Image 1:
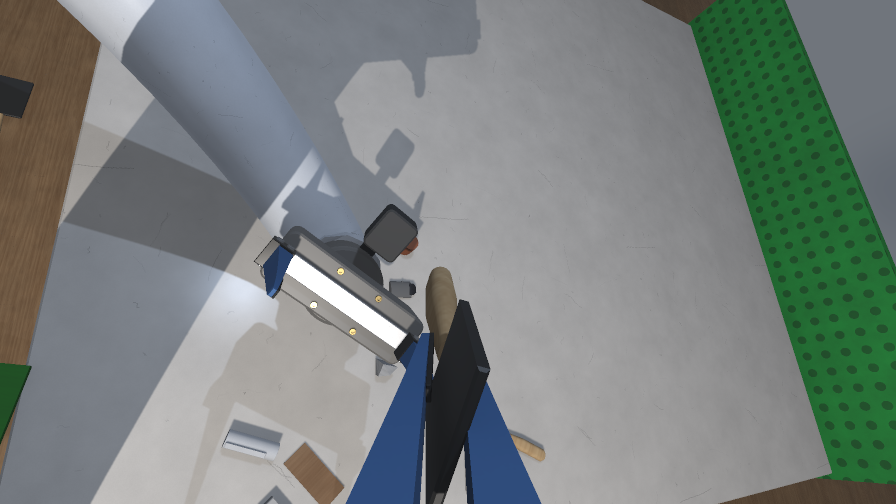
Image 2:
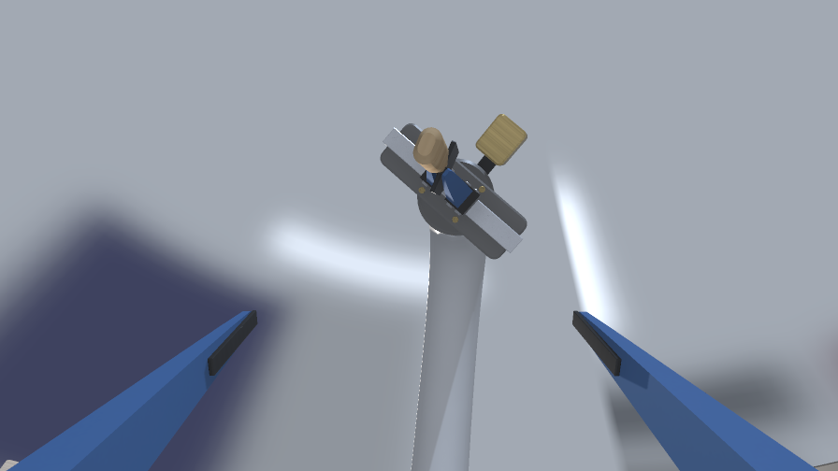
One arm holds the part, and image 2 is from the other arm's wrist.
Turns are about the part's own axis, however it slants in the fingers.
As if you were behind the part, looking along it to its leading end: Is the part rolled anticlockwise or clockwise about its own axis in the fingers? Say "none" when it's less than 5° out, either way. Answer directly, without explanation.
Clockwise

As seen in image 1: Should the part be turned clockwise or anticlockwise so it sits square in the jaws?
Anticlockwise
